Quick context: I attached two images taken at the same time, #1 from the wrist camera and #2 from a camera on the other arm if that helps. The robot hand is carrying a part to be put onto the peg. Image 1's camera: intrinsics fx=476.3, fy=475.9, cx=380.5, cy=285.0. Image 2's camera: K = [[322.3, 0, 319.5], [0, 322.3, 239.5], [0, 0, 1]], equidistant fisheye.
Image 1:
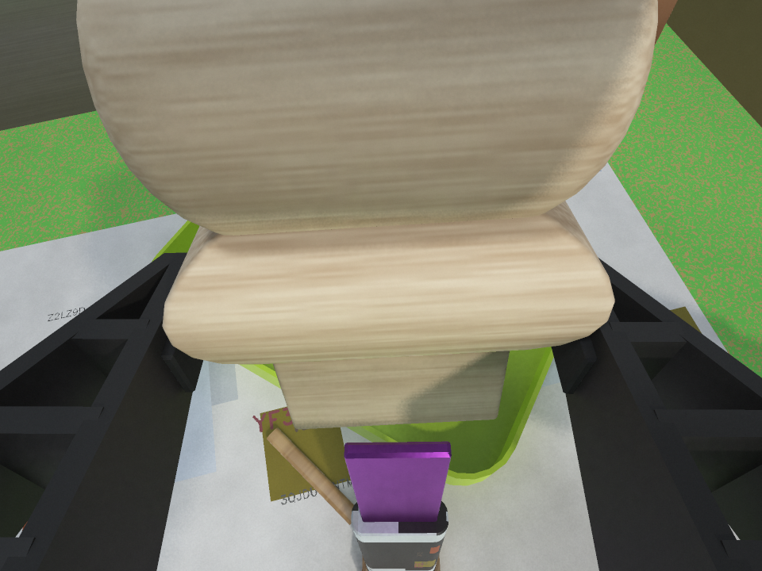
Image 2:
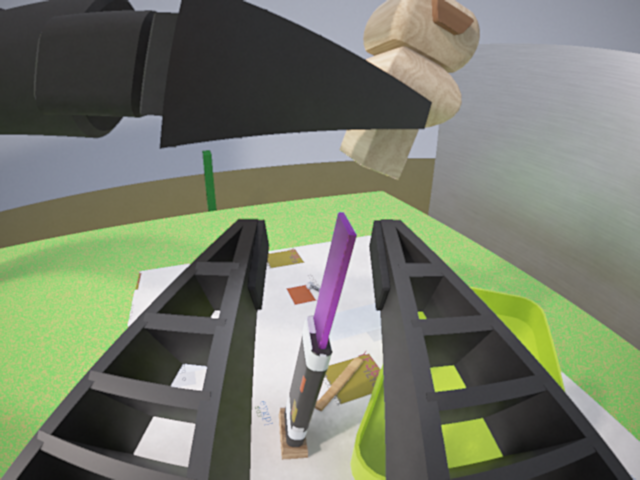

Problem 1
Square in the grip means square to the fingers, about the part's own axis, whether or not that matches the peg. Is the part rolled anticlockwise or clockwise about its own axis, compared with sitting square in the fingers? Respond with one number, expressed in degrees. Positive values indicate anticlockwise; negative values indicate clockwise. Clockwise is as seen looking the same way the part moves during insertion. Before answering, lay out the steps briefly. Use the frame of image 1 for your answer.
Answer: Across its leading end, its midline runs from (297, 393) to (490, 383)
Square in the fingers, that would run from (298, 392) to (490, 385)
So it's rolled about 1° anticlockwise
So: 1
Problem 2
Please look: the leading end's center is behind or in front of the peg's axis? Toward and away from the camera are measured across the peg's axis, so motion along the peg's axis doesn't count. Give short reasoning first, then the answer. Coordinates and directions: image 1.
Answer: Image 1: leading end at (393, 388), peg at (397, 448)
Image 2: leading end at (365, 163), peg at (347, 221)
Let g be the gap along the axis, d the offset away from image 1's camera, and s the offset to the right in image 1
s ≈ -0.3 mm
In image 1 it looks 10.1 mm out along the axis: 0.34 g + 0.94 d = 10.1
In image 2 it looks 23.5 mm out along the axis: 0.94 g + 0.1 d - 0.31 s = 23.5
Solving: g = 24.7 mm, d = 1.8 mm
So: Behind
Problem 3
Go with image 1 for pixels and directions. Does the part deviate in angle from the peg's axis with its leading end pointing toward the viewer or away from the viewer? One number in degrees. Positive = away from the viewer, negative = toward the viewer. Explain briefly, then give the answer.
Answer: Leading end at (393, 388)
50 mm back along its center line: (374, 114)
If it were straight, that would be at (384, 154)
The difference has a component of 45.5 px away from the viewer
At about 5.65 px/mm, that's 45.5 / 5.65 = 8.1 mm
Its tail end leans asin(8.1 / 50) = 9° that way, so its leading end points toward the viewer
So: -9
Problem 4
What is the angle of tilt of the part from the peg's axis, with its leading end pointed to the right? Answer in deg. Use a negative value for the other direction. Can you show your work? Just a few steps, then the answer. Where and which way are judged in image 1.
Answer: Leading end at (393, 388)
50 mm back along its center line: (374, 114)
If it were straight, that would be at (384, 154)
The difference has a component of 10.1 px to the left
At about 9.74 px/mm, that's 10.1 / 9.74 = 1.0 mm
Its tail end leans asin(1.0 / 50) = 1° that way, so its leading end points to the right
So: 1
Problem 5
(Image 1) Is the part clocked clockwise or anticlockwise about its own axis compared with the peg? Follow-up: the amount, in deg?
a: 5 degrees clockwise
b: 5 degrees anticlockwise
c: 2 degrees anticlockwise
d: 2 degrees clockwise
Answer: c
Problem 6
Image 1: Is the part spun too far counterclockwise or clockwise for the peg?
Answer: Counterclockwise
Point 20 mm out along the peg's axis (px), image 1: (396, 409)
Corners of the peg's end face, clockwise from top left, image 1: (347, 444), (447, 442), (448, 453), (346, 454)
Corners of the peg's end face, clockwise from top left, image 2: (339, 211), (344, 212), (356, 232), (350, 231)
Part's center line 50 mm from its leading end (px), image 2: (412, 46)
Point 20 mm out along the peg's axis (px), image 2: (358, 173)
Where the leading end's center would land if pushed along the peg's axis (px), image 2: (351, 221)
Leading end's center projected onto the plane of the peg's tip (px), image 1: (395, 439)
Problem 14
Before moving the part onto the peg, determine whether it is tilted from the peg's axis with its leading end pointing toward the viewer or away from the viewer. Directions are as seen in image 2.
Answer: Toward
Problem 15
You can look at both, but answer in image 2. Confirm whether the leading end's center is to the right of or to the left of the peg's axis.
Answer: Right
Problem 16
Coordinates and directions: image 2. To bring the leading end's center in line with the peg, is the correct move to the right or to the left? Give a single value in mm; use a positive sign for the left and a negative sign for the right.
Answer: 1.7
